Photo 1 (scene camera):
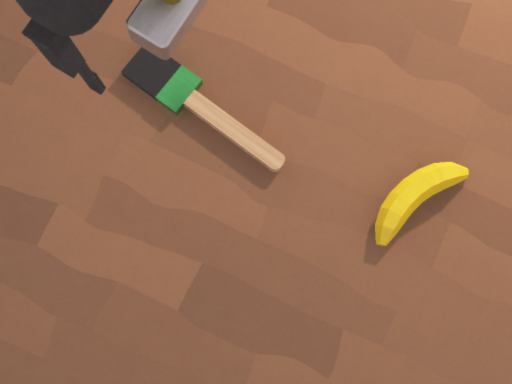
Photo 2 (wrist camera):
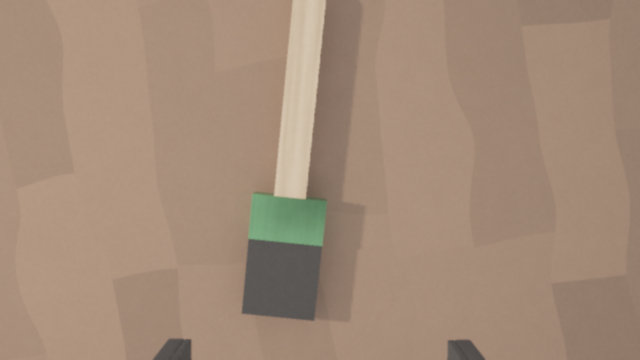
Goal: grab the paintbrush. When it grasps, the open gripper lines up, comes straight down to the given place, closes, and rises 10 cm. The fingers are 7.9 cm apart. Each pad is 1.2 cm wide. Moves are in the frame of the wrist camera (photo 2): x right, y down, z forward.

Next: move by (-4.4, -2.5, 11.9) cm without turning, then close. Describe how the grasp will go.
A finger hits the paintbrush on the way in.

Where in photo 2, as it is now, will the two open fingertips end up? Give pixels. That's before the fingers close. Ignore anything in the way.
(176, 230) and (311, 231)
